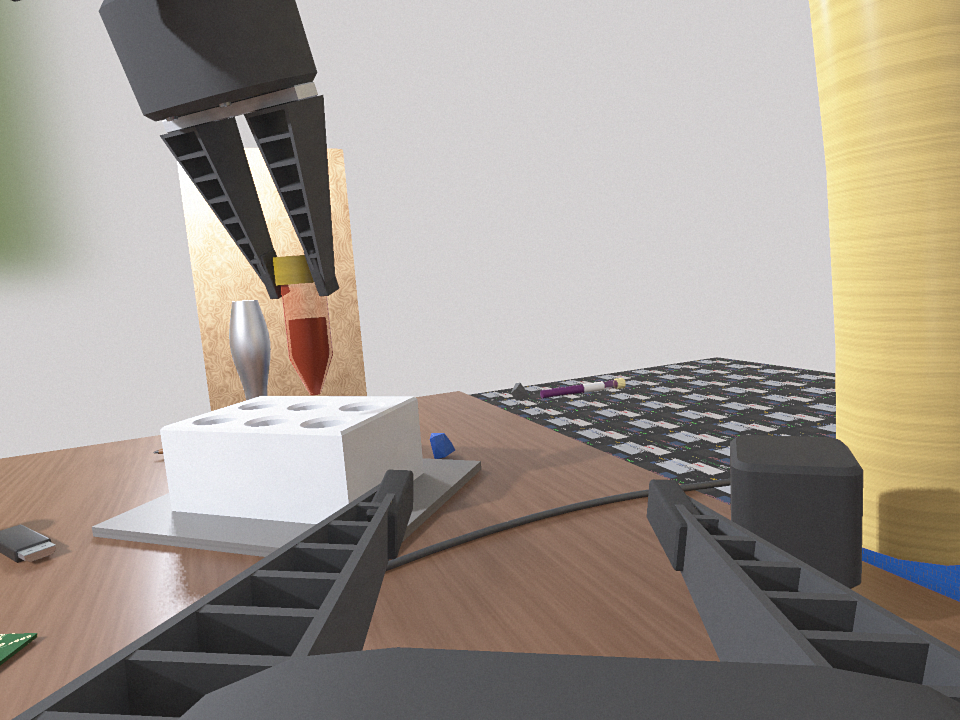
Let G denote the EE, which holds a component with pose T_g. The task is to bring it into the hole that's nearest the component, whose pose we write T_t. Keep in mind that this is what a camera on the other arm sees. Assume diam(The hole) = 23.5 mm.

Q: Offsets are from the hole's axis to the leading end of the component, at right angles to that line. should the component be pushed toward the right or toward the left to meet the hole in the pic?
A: toward the right
